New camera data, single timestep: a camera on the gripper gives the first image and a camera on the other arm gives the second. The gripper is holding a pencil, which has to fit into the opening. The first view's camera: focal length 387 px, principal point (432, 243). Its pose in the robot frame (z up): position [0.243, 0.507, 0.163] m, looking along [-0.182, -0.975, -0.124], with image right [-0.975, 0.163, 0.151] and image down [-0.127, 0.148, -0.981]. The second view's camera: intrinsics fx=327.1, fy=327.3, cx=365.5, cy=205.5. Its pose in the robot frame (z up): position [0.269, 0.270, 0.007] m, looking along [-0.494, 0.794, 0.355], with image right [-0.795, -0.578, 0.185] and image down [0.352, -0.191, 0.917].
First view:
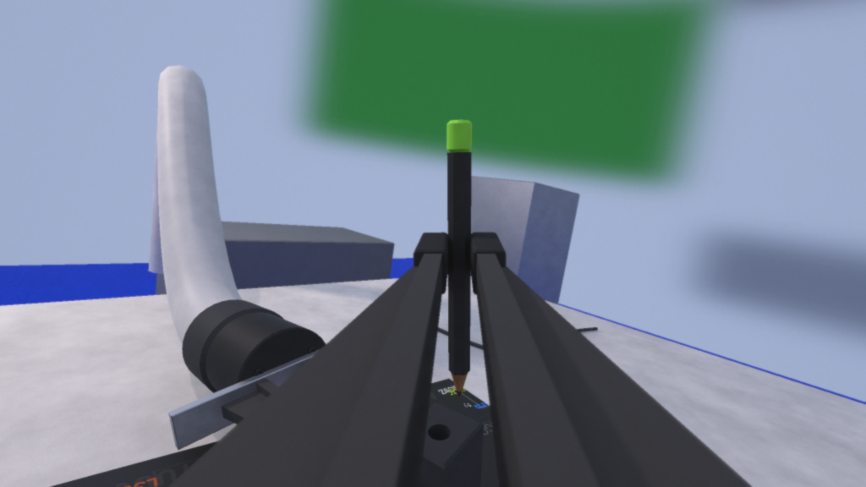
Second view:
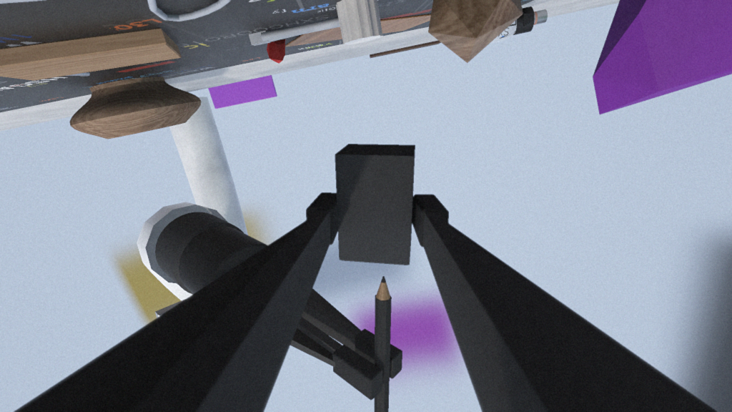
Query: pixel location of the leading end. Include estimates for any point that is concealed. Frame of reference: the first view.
(459, 395)

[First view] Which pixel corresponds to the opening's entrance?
(439, 432)

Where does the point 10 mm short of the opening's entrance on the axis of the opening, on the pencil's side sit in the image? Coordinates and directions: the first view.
(439, 409)

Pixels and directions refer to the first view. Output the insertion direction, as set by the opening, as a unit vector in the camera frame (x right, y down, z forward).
[-0.01, 0.97, 0.23]

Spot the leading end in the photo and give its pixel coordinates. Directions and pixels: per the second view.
(383, 276)

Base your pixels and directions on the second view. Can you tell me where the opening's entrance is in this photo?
(375, 249)

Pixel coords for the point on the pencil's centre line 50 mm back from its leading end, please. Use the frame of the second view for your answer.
(382, 364)

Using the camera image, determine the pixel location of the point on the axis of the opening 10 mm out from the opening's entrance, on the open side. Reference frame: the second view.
(375, 270)

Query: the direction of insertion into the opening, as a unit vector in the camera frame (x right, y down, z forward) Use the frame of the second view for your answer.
[-0.01, -0.94, -0.34]

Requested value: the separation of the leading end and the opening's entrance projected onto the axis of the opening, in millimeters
16.8 mm

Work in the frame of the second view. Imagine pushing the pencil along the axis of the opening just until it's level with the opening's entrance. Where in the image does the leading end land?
(383, 243)

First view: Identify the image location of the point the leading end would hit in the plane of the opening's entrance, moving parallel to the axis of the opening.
(458, 434)

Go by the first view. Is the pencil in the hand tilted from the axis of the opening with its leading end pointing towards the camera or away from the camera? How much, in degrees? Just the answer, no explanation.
Towards, 0.9°

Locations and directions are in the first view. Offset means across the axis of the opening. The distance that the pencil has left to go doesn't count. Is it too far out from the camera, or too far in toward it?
Too far in toward the camera, 0.9 mm.

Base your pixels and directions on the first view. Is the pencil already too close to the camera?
Yes

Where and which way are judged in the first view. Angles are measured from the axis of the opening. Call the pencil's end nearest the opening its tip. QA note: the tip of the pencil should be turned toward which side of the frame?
Left

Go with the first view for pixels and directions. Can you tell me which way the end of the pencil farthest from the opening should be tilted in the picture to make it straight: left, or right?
Right

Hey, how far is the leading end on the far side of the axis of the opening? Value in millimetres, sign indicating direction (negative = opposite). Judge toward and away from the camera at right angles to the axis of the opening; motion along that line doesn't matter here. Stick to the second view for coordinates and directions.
6.1

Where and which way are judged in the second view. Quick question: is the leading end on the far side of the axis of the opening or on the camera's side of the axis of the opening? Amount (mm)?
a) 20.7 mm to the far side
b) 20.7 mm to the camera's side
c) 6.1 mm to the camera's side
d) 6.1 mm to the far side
d
